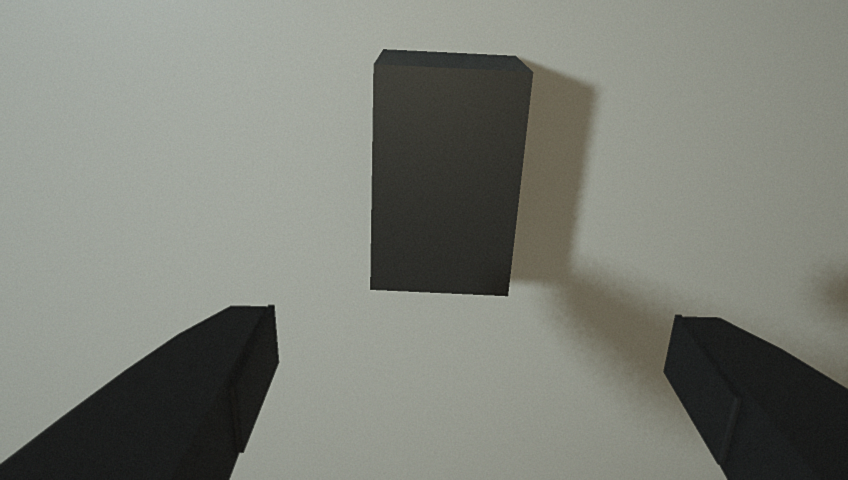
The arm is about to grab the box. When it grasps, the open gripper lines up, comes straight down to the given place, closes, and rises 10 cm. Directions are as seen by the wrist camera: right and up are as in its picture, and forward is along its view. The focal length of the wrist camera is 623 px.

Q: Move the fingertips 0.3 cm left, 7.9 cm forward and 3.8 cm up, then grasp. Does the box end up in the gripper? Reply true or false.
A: true

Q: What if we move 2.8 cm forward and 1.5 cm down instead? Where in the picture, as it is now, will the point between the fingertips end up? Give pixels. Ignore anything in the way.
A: (463, 383)

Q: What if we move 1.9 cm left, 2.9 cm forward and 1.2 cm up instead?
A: (386, 270)

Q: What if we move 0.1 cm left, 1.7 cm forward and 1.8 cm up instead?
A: (463, 248)
